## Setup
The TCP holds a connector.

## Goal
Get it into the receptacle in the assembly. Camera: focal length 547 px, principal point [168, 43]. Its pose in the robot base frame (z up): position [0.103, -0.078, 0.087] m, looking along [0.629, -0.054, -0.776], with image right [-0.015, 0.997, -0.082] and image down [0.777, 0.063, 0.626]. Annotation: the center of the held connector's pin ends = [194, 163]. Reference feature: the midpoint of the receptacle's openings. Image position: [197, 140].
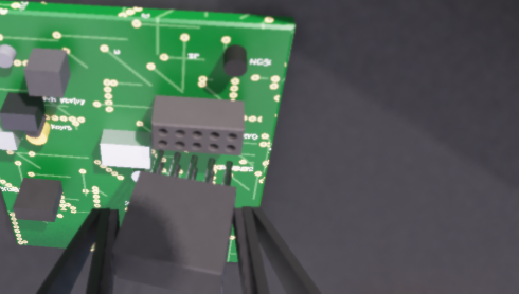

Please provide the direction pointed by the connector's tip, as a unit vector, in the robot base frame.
[0.04, 0.15, -0.99]
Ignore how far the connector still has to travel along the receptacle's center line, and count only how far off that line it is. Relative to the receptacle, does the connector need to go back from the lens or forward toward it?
Forward toward the lens, 2 mm.
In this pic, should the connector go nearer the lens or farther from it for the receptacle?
Nearer
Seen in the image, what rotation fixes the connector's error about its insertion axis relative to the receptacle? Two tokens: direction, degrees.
clockwise 2
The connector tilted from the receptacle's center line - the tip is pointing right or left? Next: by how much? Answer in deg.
8° right
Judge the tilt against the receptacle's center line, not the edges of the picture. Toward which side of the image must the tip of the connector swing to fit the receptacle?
Left
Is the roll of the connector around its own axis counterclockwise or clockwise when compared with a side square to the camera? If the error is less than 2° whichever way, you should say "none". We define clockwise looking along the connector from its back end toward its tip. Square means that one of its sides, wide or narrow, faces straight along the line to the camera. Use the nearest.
Counterclockwise
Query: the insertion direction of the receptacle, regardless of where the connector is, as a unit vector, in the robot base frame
[0.00, 0.00, -1.00]
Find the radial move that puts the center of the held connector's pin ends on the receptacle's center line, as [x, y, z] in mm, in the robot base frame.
[-2.5, 0.2, 0.0]
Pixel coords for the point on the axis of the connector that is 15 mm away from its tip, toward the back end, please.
[179, 225]
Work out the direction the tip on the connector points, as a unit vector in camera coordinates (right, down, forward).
[0.23, -0.58, 0.78]
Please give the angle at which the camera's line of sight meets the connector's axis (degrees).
49
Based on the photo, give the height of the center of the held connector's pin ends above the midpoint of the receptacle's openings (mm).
4
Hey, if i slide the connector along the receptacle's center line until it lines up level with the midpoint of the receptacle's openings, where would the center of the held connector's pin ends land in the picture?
[195, 148]
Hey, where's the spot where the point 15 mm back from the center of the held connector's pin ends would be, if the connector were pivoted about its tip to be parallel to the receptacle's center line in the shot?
[191, 228]
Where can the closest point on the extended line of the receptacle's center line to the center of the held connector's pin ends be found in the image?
[196, 155]
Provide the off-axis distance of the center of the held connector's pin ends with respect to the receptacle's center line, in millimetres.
2
